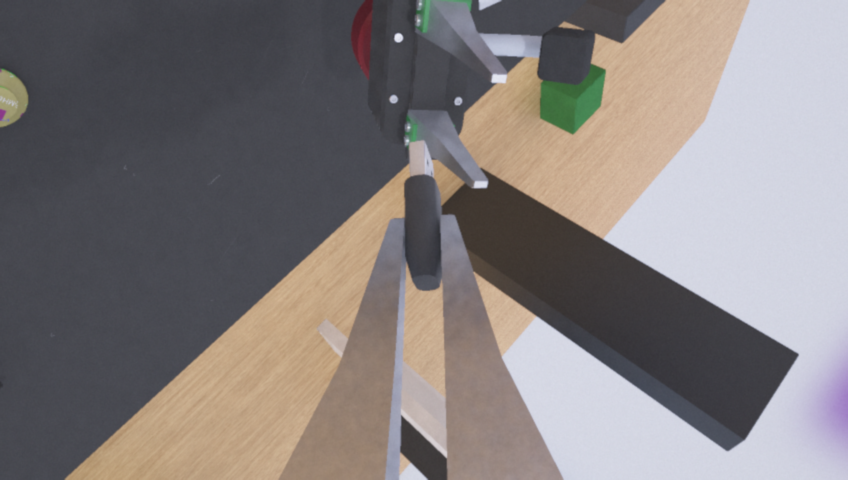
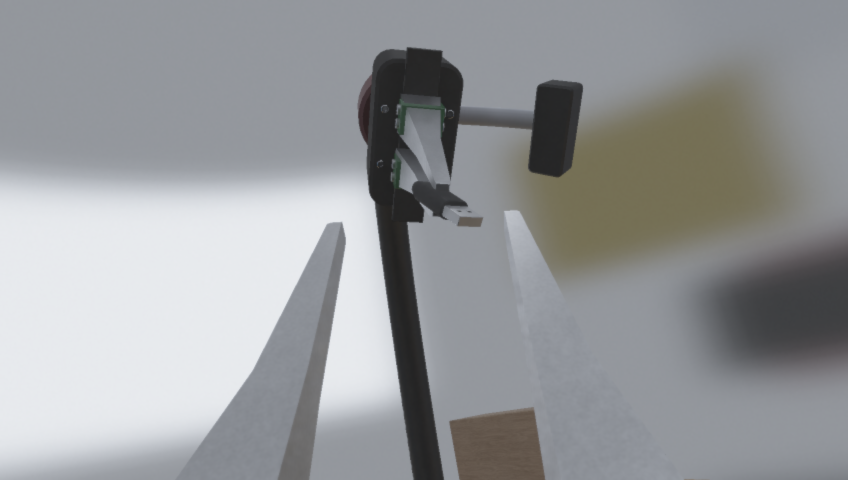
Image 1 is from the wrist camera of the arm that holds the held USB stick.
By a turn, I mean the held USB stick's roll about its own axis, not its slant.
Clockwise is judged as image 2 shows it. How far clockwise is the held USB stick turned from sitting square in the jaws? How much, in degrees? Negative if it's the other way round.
8
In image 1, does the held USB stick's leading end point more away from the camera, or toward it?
Away
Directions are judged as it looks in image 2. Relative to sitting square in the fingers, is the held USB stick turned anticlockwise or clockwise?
Clockwise
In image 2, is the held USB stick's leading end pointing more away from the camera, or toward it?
Toward
